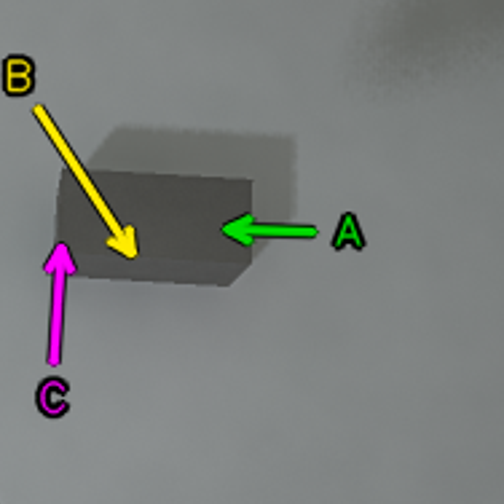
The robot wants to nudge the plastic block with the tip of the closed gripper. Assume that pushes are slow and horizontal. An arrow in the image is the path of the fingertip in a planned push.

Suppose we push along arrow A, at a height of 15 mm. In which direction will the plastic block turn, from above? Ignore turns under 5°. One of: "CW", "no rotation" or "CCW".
no rotation
